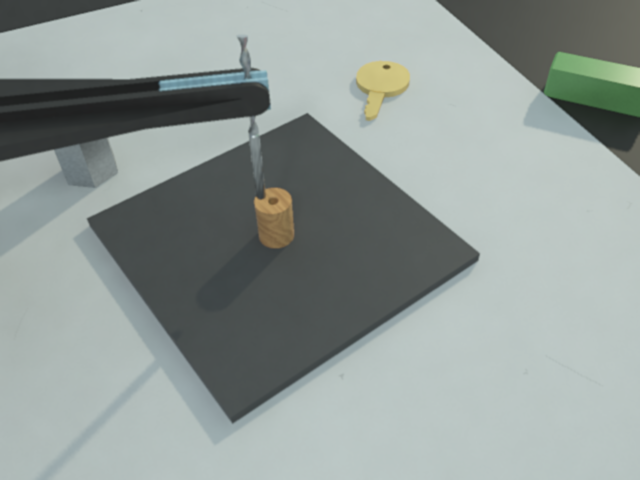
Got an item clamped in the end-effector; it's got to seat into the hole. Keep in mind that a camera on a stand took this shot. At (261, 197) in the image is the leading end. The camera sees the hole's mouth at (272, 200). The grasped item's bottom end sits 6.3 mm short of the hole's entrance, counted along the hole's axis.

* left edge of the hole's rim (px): (267, 201)
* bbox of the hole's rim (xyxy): [267, 196, 278, 204]
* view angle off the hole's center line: 45.8 degrees
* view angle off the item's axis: 46.4 degrees
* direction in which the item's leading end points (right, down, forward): [0.02, 0.67, 0.74]
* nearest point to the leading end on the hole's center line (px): (271, 187)
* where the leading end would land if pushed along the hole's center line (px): (262, 210)
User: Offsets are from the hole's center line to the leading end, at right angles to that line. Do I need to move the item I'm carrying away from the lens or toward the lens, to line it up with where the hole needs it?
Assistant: I need to move it away from the lens.
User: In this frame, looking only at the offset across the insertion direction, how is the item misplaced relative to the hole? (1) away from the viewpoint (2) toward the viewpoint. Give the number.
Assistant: 2
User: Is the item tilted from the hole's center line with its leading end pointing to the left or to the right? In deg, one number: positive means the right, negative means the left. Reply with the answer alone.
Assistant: -0.3
